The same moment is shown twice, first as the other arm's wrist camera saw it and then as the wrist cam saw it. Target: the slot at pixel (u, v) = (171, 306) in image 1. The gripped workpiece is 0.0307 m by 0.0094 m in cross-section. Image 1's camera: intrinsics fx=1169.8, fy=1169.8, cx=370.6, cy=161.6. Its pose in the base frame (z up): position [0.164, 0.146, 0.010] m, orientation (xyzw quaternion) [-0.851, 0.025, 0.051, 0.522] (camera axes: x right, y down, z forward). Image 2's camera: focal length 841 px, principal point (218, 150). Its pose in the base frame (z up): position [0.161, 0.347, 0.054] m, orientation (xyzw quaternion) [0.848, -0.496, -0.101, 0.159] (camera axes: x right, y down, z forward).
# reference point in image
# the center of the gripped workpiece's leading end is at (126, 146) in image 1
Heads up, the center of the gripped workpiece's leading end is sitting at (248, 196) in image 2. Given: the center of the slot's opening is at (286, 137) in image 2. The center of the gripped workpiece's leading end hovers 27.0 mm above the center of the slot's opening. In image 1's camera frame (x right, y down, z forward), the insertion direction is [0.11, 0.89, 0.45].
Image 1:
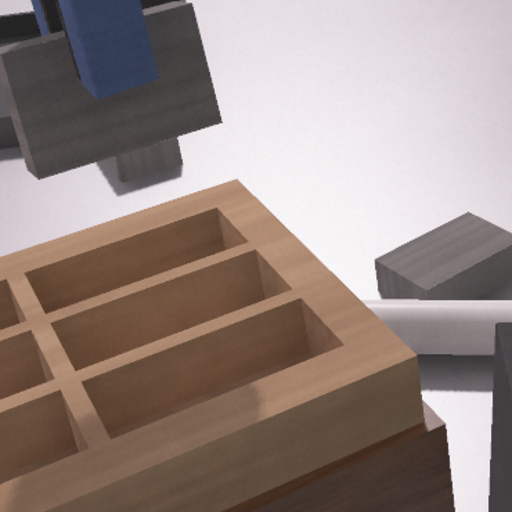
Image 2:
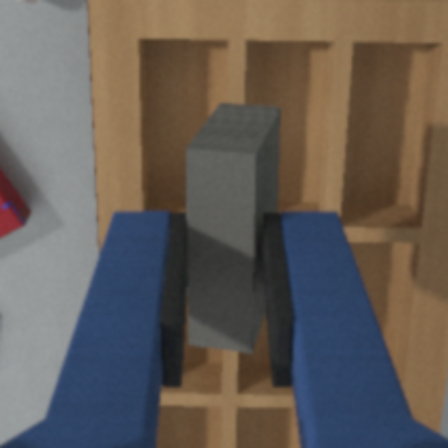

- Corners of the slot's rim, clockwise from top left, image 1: (50, 322), (255, 249), (292, 289), (75, 371)
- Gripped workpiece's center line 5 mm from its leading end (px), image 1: (117, 117)
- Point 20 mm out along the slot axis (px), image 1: (148, 202)
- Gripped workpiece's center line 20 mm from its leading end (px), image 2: (220, 254)
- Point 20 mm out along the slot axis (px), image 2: (293, 180)
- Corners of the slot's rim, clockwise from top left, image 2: (245, 39), (335, 41), (323, 227), (241, 225)
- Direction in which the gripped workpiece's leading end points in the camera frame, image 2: [0.23, -0.36, 0.91]
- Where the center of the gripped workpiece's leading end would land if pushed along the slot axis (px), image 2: (246, 136)
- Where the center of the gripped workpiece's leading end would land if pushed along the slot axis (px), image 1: (158, 285)

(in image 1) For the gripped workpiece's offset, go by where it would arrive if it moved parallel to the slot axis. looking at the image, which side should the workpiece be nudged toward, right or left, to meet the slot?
right

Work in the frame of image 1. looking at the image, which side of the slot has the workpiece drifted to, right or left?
left

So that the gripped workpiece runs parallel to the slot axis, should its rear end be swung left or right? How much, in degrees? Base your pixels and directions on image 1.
Right, 2.4°

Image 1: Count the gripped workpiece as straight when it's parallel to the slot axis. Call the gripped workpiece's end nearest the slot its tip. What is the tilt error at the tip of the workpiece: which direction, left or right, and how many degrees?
Right, 2.4°

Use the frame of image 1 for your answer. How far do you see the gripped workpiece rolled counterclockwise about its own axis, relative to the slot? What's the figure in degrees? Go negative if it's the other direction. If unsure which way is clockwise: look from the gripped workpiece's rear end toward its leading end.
0.7

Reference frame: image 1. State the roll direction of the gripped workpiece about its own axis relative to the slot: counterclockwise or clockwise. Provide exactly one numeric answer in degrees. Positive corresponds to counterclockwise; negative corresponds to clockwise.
0.7

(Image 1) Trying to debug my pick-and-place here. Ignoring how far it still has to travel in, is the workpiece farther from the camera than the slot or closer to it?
Farther

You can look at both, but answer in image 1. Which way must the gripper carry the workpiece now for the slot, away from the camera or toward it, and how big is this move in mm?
Toward the camera, 7.4 mm.

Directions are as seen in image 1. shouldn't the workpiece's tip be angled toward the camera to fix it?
no

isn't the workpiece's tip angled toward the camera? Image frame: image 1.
yes

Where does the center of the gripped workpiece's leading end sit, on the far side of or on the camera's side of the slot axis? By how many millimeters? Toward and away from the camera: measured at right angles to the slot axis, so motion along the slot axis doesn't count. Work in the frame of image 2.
Camera's side, 1.2 mm

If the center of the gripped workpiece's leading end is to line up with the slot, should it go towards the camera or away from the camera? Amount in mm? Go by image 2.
Away, 1.2 mm
